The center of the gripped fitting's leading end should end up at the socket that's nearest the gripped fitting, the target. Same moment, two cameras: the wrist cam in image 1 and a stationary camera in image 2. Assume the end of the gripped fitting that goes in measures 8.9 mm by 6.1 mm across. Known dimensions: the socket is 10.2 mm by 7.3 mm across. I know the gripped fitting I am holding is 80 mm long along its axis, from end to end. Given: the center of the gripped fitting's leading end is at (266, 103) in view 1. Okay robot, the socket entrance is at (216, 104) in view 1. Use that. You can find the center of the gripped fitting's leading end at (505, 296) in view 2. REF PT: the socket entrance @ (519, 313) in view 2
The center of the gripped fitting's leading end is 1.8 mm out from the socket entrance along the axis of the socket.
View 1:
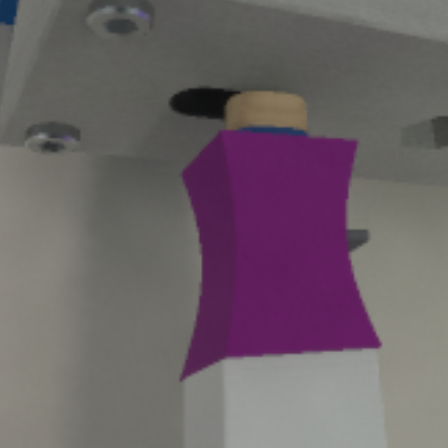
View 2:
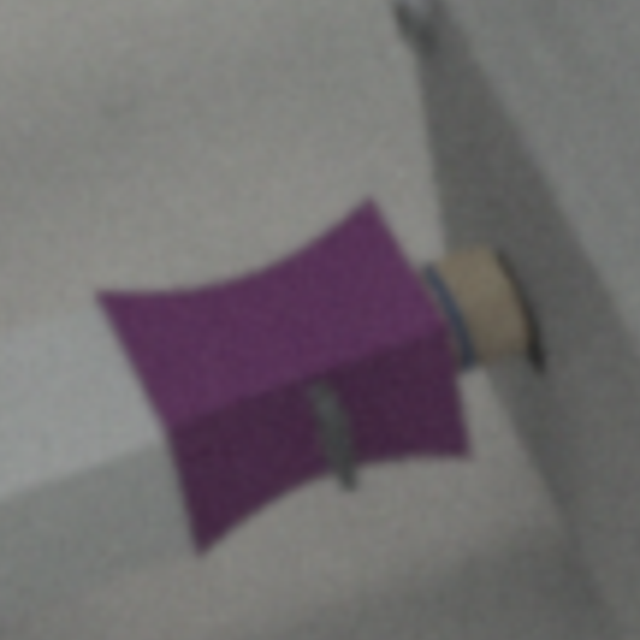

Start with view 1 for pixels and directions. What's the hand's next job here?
Shift the gripped fitting 5 mm left and 4 mm farther from the camera. Then guide it straight in.
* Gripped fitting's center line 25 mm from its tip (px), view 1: (279, 349)
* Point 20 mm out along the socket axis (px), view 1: (213, 287)
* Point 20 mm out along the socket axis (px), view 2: (249, 398)
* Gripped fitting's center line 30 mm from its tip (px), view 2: (92, 444)
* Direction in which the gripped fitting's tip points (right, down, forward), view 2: [0.91, -0.35, 0.25]
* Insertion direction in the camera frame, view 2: [0.92, -0.31, 0.23]
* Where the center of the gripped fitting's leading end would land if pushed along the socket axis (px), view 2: (529, 289)
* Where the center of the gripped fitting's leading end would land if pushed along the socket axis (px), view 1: (265, 88)

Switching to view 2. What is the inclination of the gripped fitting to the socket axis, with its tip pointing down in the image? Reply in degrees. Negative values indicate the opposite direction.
-2

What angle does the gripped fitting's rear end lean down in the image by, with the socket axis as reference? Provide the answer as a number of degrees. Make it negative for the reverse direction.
2
